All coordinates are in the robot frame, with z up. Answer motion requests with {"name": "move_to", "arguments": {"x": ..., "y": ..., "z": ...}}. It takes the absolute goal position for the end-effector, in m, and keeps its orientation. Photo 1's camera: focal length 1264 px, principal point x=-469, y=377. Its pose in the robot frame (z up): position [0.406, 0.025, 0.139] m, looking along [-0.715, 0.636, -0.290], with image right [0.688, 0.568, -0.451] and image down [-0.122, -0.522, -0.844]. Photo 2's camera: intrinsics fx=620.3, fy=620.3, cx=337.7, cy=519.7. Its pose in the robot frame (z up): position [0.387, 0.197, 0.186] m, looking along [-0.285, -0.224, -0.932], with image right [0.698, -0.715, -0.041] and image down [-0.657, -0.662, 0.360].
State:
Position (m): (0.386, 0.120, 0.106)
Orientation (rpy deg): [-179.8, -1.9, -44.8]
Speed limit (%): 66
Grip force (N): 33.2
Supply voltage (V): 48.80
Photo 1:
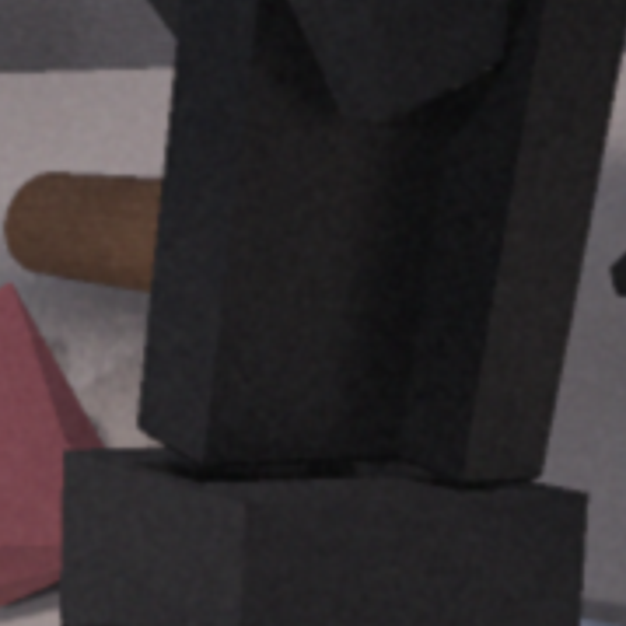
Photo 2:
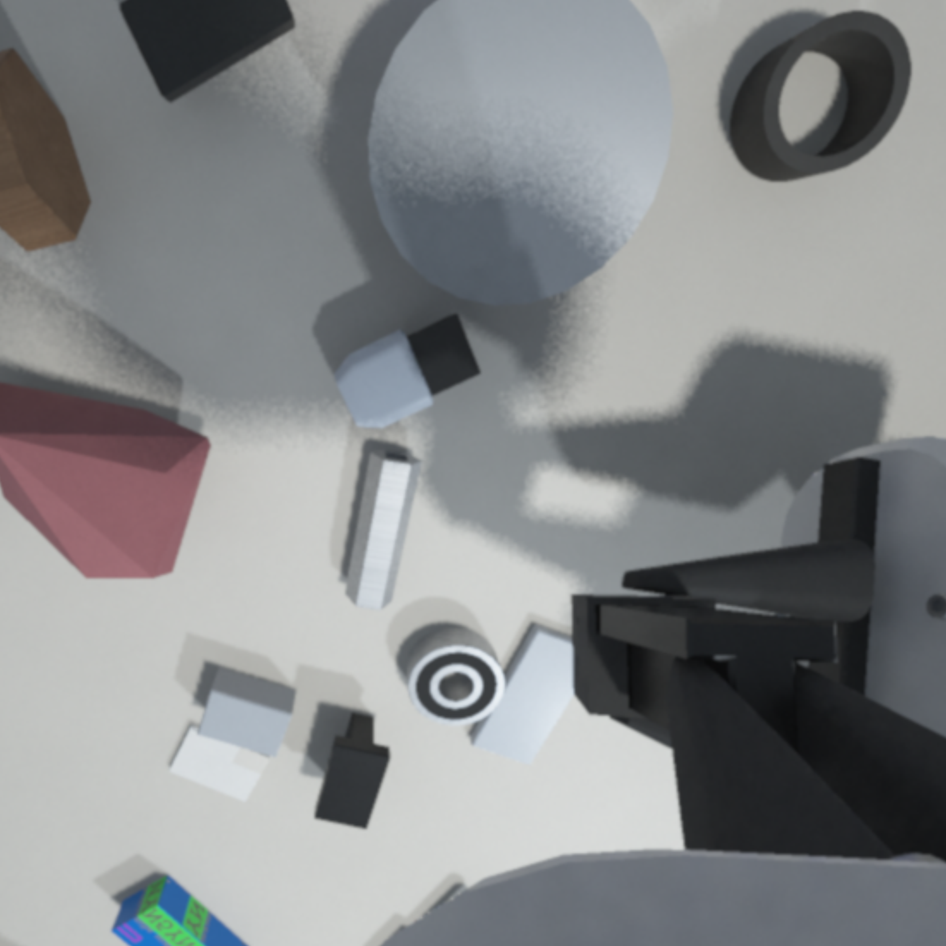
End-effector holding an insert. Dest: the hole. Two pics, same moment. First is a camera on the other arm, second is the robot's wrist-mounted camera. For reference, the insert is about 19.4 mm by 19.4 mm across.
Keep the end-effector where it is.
{"name": "move_to", "arguments": {"x": 0.386, "y": 0.120, "z": 0.106}}
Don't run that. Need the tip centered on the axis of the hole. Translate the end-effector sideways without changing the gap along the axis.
{"name": "move_to", "arguments": {"x": 0.386, "y": 0.120, "z": 0.106}}
